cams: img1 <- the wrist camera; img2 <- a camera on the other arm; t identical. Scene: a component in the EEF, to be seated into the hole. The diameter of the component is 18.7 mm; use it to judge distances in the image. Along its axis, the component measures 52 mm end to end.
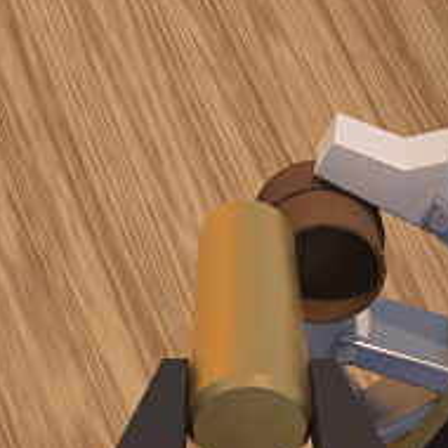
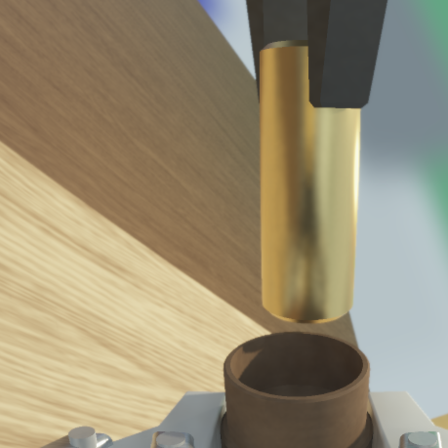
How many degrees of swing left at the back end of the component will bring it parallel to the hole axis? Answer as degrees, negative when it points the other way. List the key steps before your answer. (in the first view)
Tip at (246, 238)
50 mm back along its center line: (249, 419)
If it were straight, that would be at (245, 419)
The difference has a component of 4.1 px right
At about 6.87 px/mm, that's 4.1 / 6.87 = 0.6 mm
Its back end leans asin(0.6 / 50) = 1° that way, so its tip points left
So: 1

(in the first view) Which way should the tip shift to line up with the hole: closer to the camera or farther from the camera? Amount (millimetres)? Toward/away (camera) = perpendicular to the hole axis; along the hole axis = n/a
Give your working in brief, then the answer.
The first view: tip at (246, 238), hole at (323, 275)
The second view: tip at (307, 307), hole at (296, 361)
Let g be the gap along the axis, d the offset away from the first view's camera, and s the offset to the right in the first view
s ≈ -14.9 mm
In the first view it looks -9.1 mm out along the axis: 0.57 g + 0.82 d + 0.06 s = -9.1
In the second view it looks 11.1 mm out along the axis: 0.88 g - 0.25 d - 0.41 s = 11.1
Solving: g = 2.4 mm, d = -11.6 mm
So: Farther, 11.6 mm
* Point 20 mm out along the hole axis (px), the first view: (332, 336)
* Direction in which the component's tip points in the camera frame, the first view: [0.00, -0.52, 0.85]
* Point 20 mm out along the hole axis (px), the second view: (296, 249)
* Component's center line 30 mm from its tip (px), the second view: (309, 160)
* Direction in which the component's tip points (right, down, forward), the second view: [-0.01, 0.93, 0.37]
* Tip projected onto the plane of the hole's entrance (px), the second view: (307, 318)
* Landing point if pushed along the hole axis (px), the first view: (246, 232)

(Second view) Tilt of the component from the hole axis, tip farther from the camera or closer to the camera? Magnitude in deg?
Farther, 1°
